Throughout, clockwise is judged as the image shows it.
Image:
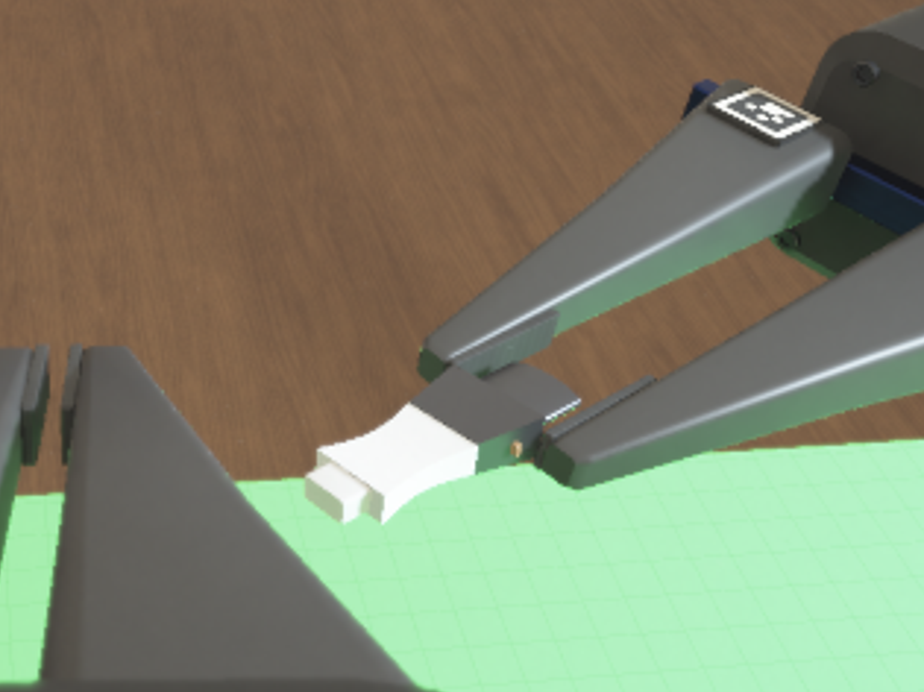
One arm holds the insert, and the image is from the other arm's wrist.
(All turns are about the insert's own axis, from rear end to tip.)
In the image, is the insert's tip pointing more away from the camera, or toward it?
Toward
